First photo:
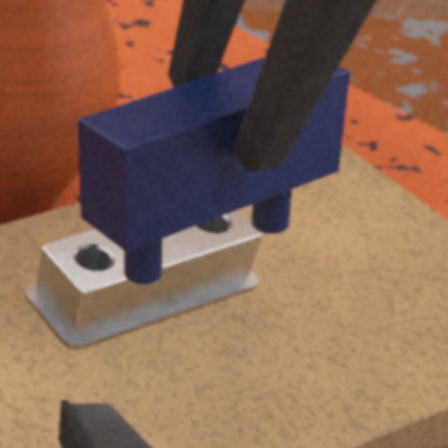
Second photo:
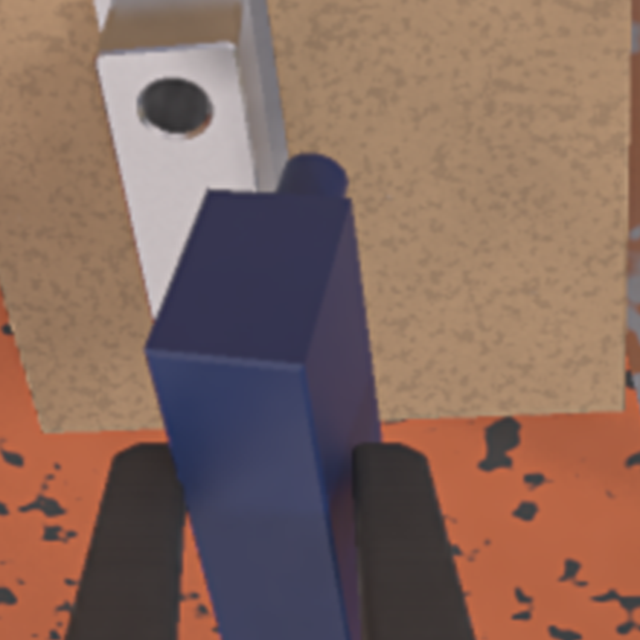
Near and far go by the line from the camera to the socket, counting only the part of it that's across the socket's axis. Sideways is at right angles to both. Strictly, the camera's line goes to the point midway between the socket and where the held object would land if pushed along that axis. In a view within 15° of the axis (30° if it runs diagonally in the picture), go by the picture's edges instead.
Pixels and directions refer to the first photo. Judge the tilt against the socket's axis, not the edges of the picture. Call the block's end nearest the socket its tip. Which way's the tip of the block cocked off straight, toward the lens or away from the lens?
Toward

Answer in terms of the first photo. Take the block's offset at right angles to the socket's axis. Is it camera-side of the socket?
Yes.

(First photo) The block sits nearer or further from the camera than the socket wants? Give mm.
Nearer, 12.1 mm.

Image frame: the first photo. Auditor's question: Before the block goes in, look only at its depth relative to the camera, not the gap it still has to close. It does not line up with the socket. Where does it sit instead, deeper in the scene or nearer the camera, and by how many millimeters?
Nearer the camera, 12.1 mm

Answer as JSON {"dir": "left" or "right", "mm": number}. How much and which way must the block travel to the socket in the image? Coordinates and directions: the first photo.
{"dir": "left", "mm": 10.4}

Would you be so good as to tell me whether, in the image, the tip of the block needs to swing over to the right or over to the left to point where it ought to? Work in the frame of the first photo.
It needs to swing 11° over to the left.

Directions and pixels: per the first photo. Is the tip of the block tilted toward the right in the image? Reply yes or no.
yes

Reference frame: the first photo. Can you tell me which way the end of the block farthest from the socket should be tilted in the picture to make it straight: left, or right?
Right

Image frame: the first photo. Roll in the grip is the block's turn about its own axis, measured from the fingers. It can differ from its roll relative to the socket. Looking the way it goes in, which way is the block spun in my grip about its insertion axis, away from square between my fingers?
Counterclockwise

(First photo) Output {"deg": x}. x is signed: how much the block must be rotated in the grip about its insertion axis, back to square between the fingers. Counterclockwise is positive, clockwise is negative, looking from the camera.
{"deg": -8}
